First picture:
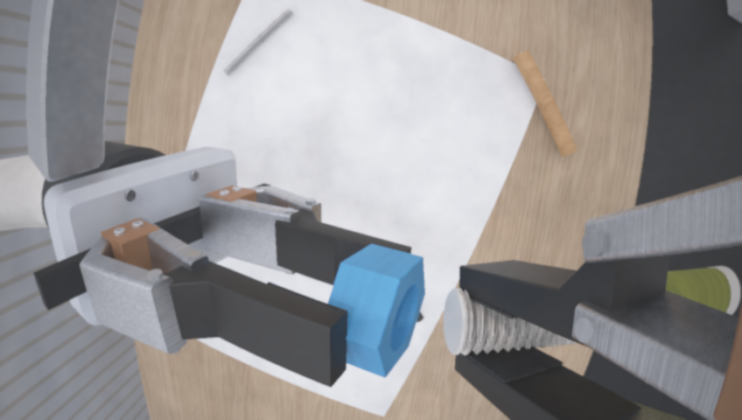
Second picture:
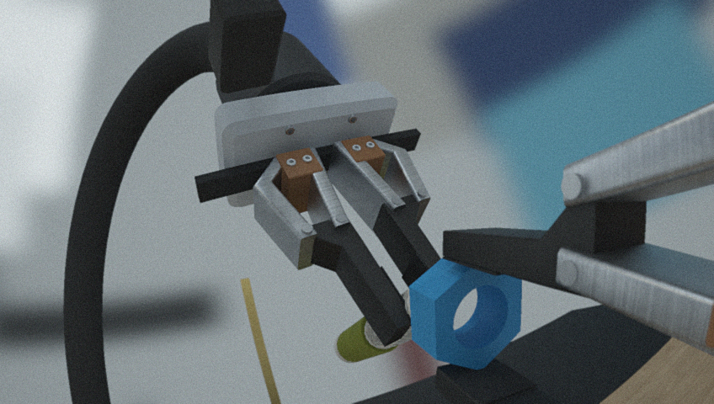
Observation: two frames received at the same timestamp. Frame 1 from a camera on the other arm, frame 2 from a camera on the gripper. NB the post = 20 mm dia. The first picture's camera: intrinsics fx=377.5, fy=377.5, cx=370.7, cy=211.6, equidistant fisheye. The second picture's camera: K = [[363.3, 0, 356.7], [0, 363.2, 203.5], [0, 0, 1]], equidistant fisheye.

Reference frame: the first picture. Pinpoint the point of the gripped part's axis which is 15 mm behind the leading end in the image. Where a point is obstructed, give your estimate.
(358, 303)
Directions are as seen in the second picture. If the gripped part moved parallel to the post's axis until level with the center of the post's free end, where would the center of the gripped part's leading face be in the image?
(436, 311)
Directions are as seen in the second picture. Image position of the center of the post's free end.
(432, 303)
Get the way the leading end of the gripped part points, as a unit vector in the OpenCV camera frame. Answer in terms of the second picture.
[-0.29, -0.03, 0.96]
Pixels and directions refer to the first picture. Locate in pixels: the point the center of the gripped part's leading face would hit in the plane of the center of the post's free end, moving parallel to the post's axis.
(449, 317)
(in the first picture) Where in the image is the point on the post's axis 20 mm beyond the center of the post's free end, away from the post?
(382, 322)
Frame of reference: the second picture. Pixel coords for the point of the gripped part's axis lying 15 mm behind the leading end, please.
(478, 316)
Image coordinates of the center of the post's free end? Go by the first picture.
(452, 321)
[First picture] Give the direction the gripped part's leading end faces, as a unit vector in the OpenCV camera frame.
[0.89, 0.20, -0.40]
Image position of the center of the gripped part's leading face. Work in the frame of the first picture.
(405, 318)
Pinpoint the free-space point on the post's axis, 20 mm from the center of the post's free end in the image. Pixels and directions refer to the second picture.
(458, 288)
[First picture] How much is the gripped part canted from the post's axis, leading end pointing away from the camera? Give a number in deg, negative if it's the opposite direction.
-25
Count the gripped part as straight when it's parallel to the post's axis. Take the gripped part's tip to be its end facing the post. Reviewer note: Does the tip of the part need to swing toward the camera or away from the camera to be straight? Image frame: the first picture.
The tip needs to swing 25° away from the camera.
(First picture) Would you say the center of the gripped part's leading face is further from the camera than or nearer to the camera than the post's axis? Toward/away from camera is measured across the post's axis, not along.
Further
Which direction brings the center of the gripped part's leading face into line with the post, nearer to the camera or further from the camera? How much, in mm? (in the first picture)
Nearer, 3.1 mm
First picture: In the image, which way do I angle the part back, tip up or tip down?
Tip up
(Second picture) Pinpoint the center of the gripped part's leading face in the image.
(452, 303)
